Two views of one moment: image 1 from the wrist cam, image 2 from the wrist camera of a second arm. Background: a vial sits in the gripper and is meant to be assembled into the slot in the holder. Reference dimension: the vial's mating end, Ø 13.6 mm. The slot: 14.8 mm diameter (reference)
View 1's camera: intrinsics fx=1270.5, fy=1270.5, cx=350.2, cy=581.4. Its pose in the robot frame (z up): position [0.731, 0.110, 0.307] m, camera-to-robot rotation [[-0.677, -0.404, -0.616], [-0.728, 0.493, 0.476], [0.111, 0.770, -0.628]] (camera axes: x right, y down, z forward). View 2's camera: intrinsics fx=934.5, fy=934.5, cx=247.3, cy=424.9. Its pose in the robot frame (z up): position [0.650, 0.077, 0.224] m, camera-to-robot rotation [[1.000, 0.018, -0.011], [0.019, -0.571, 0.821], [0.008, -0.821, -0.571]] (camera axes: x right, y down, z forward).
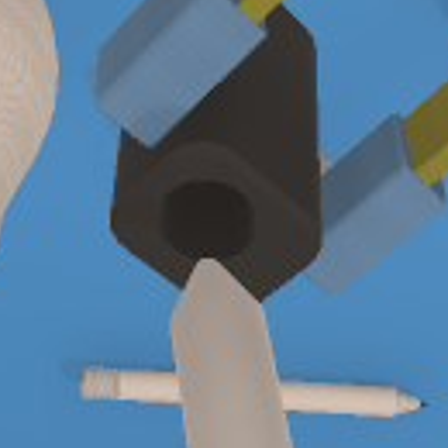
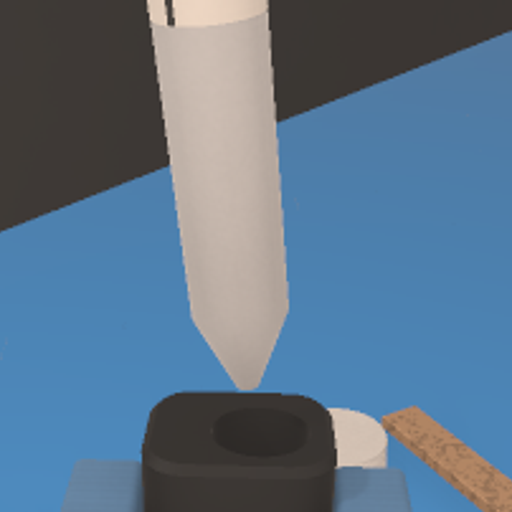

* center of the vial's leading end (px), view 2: (247, 384)
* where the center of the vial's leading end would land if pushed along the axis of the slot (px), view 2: (246, 424)
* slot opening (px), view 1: (207, 221)
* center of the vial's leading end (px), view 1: (207, 267)
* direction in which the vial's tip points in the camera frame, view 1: [-0.18, -0.80, 0.57]
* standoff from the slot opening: 6.8 mm
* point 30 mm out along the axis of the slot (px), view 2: (267, 234)

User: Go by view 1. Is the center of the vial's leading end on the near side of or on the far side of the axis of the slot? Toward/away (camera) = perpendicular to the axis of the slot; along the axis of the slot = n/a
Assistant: far side

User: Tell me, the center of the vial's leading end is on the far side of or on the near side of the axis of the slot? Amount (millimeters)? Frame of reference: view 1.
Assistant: far side, 2.8 mm
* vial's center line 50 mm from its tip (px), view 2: (209, 20)
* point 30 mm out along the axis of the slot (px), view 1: (200, 364)
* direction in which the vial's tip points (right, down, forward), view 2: [0.09, 0.81, 0.57]

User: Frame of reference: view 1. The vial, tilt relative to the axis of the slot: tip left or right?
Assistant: left

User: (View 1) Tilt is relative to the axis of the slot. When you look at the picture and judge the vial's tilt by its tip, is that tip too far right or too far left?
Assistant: The tip is too far left.
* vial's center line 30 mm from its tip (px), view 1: (234, 414)
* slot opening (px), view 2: (260, 431)
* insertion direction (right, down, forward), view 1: [-0.03, -0.81, 0.59]
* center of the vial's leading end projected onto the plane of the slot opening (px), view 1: (209, 237)
